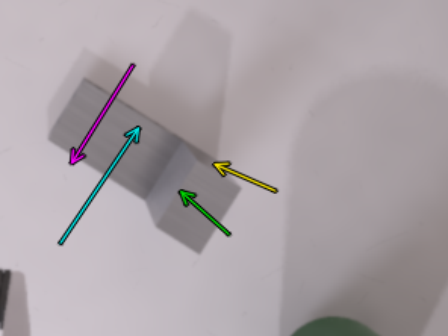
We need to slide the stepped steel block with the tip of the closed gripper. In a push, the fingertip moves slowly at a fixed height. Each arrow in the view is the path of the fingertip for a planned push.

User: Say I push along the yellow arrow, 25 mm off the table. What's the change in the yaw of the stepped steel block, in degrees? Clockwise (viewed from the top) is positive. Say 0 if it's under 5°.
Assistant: -11
